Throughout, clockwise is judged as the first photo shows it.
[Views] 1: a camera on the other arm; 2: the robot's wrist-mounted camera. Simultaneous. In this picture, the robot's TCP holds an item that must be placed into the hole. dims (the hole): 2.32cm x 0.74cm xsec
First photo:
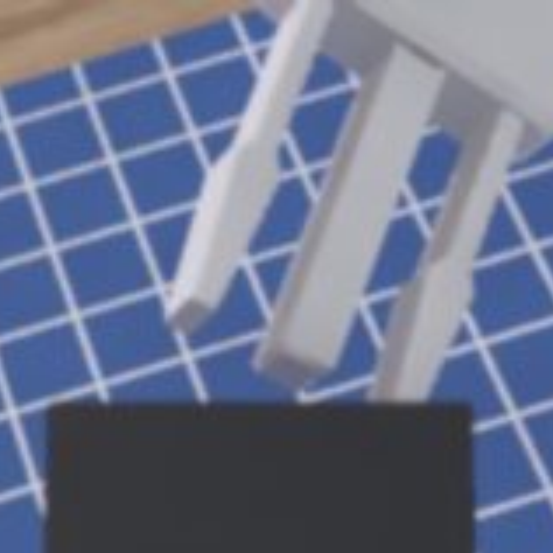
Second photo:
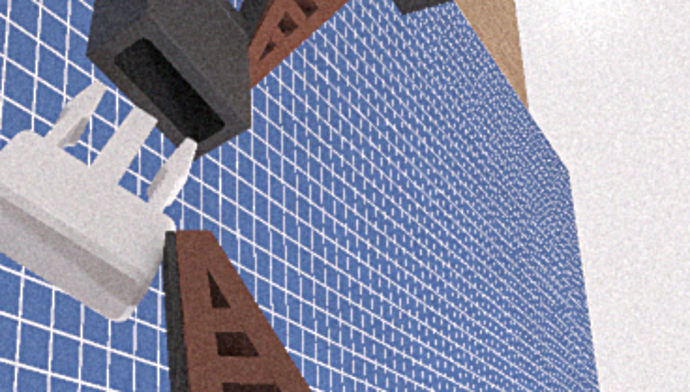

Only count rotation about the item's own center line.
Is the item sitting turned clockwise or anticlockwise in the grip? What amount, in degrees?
anticlockwise, 26°
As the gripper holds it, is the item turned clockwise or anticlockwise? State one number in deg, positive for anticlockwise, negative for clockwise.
26
